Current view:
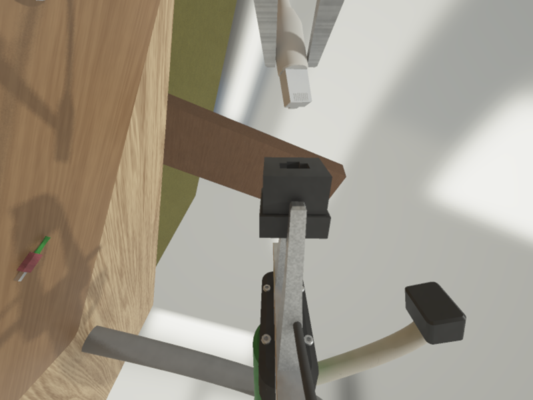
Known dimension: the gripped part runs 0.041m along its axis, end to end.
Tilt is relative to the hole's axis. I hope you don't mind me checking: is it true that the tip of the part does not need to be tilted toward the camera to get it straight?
Yes

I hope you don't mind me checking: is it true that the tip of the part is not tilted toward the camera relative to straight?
No

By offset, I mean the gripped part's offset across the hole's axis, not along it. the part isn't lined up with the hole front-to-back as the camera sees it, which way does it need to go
forward, toward the camera

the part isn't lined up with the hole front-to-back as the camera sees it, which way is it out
back, away from the camera

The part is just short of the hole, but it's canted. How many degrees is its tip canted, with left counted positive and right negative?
-12.9°
